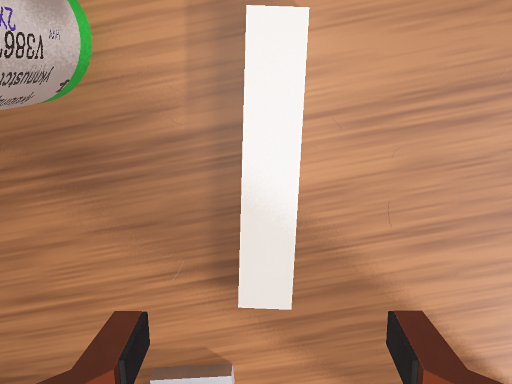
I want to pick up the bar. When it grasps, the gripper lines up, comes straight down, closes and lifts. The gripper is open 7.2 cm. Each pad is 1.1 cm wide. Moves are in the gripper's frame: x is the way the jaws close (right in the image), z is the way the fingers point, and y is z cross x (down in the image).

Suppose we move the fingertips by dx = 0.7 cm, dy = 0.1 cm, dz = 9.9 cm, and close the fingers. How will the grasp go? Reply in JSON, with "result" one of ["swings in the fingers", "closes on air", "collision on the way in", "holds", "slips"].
{"result": "holds"}
